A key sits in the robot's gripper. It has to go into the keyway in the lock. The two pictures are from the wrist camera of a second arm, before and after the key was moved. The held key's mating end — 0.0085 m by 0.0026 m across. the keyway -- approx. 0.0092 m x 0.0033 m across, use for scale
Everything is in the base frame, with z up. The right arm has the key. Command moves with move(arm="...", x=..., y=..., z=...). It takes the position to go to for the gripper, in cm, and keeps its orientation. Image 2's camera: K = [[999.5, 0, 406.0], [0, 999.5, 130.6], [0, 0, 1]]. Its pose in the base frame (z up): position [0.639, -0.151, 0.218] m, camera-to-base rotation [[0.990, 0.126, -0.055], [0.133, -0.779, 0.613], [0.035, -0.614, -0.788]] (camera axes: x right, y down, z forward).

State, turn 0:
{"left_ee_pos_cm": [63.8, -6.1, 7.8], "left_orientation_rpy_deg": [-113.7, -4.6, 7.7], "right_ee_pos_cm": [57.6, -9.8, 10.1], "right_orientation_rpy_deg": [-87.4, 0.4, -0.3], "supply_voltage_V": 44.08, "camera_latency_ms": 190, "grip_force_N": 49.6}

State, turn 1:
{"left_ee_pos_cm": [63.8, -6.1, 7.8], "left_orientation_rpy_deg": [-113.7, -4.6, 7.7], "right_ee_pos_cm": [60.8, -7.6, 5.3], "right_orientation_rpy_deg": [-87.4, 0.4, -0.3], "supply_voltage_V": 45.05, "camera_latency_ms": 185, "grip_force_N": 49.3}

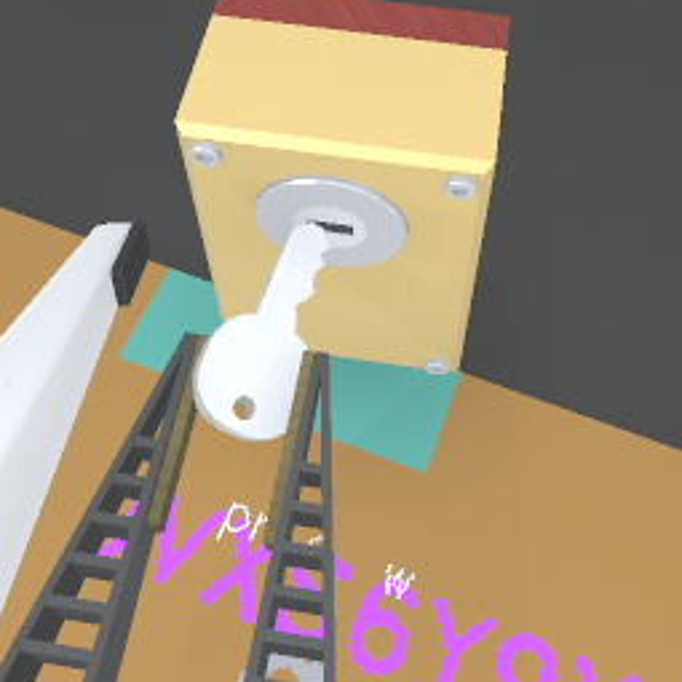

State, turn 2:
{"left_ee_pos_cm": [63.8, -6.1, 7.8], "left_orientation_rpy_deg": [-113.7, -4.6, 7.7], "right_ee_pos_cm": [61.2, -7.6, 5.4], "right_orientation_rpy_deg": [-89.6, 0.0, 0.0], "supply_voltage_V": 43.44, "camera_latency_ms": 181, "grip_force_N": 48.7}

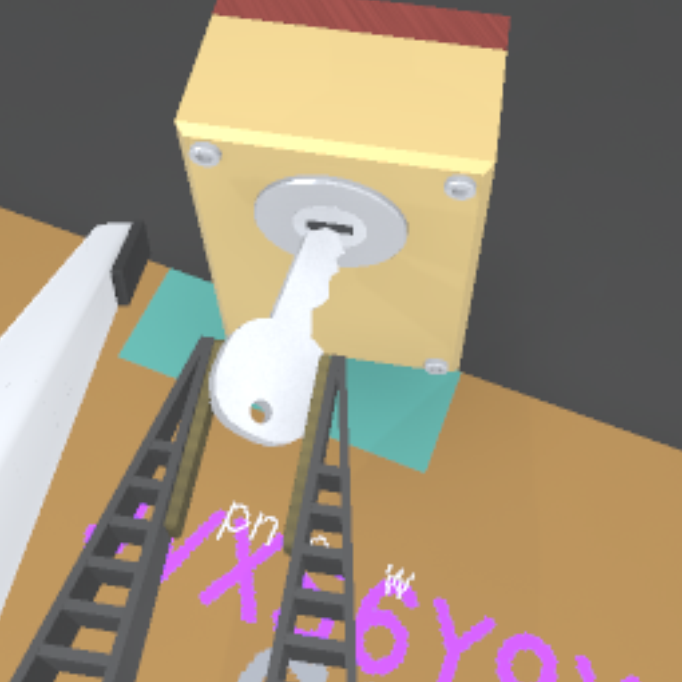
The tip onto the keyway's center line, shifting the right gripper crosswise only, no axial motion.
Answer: move(arm="right", x=61.2, y=-7.6, z=5.4)
